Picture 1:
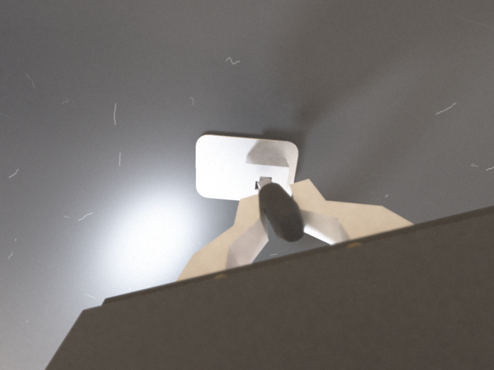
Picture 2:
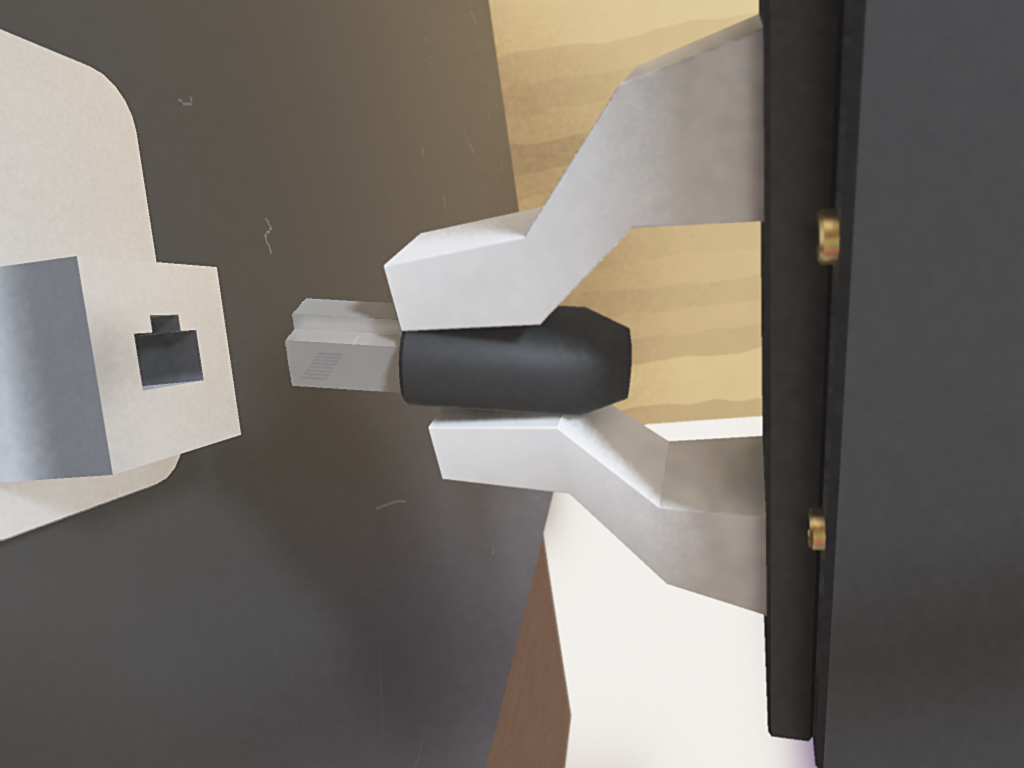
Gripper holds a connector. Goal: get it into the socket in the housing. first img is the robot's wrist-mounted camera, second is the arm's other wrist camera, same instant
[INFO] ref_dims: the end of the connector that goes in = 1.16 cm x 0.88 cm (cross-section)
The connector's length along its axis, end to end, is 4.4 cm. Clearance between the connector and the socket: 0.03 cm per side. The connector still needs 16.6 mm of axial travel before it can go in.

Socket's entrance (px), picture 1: (264, 186)
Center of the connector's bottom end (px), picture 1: (266, 190)
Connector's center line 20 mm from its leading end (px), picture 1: (275, 203)
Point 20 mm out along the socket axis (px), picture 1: (265, 201)
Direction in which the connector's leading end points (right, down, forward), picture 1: [-0.12, -0.28, 0.95]
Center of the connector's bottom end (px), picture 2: (303, 343)
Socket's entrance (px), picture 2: (171, 358)
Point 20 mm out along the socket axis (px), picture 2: (309, 344)
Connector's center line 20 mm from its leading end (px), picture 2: (449, 352)
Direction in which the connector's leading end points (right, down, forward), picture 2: [-1.00, -0.06, 0.06]
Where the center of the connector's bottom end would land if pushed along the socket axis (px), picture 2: (194, 354)
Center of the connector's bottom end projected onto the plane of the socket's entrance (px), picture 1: (265, 178)

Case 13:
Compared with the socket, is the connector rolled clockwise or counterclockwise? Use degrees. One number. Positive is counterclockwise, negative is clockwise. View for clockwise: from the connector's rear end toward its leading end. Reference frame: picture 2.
23

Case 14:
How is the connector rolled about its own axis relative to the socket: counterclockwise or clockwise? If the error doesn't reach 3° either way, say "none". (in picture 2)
Counterclockwise

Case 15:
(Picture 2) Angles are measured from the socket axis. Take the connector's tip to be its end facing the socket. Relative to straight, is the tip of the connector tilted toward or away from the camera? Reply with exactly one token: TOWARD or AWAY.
TOWARD

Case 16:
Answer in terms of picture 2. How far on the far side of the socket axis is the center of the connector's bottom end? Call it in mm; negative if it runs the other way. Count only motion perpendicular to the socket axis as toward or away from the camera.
5

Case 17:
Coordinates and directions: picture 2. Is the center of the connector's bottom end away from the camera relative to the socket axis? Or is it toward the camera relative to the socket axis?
Away

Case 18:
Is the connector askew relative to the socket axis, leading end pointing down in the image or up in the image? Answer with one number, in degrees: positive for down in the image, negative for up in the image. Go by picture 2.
-9

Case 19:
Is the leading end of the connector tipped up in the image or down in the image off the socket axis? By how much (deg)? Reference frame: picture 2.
Up, 9°
